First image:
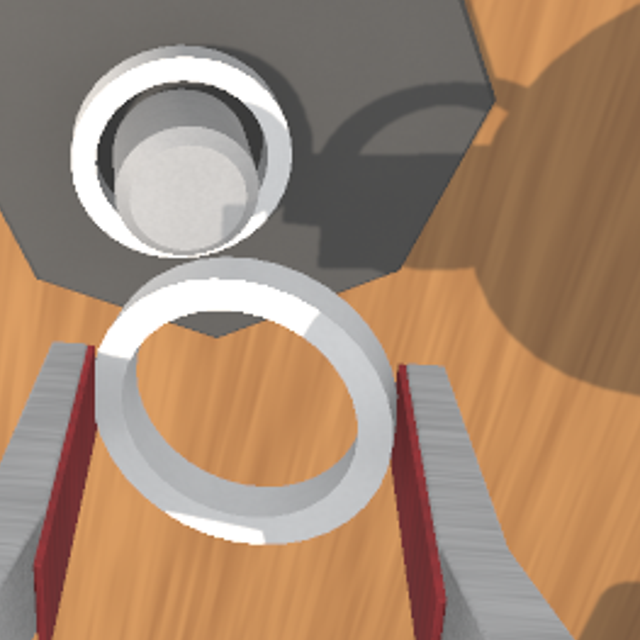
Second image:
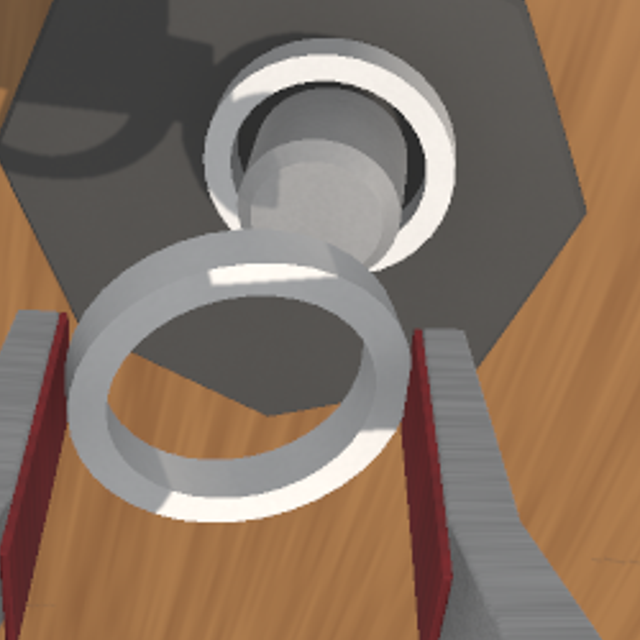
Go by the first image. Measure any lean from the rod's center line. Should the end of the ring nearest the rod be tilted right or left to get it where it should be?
left

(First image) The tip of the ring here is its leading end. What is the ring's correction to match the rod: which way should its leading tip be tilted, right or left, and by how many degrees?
Left, 18 degrees

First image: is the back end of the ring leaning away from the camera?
no

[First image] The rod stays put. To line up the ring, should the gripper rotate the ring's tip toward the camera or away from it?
Rotate the tip 6° toward the camera.

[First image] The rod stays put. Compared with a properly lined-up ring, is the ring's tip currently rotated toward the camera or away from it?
The tip is rotated 6° away from the camera.

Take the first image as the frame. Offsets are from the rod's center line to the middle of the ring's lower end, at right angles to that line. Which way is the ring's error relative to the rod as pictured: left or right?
Right

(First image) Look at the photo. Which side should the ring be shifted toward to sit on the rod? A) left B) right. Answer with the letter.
A

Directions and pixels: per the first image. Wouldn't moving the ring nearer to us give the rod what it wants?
Yes

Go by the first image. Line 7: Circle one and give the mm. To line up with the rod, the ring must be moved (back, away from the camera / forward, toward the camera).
Forward, toward the camera, 6.0 mm
